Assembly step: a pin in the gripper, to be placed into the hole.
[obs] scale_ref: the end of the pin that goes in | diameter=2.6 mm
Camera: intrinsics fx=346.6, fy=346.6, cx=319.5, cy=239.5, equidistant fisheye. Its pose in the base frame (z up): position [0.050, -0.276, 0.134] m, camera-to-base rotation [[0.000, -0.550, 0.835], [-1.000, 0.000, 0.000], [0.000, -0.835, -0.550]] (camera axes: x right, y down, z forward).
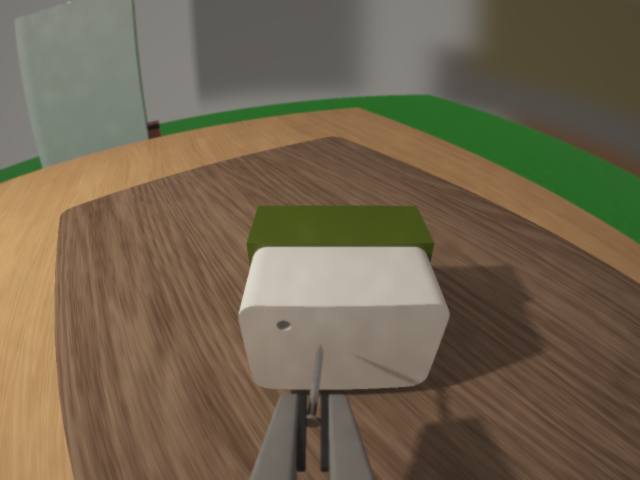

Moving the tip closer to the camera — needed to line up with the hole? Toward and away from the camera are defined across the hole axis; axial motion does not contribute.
yes
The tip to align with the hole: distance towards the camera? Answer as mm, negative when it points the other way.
5.8
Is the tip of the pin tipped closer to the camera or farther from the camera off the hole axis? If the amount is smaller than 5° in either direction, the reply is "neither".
neither
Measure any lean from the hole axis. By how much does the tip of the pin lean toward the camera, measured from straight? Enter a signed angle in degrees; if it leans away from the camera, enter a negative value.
-2°
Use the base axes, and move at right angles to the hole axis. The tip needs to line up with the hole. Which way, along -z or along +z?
+z
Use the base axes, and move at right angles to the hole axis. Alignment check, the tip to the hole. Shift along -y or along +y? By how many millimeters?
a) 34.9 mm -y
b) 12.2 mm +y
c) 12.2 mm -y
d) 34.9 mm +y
b
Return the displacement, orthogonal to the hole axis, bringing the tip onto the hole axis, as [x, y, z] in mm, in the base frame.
[0.0, 12.2, 6.6]
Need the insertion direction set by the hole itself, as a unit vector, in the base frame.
[1.00, 0.00, 0.00]
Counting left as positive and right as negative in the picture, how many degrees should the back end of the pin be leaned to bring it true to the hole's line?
-6°
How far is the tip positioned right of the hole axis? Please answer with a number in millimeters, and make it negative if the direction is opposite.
12.6
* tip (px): (320, 344)
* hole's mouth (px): (283, 325)
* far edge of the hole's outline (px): (283, 330)
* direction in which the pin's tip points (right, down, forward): [0.09, -0.51, 0.86]
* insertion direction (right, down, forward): [0.00, -0.55, 0.84]
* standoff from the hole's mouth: 2.7 mm
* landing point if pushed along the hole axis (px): (320, 338)
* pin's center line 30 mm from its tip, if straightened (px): (320, 424)
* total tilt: 6°
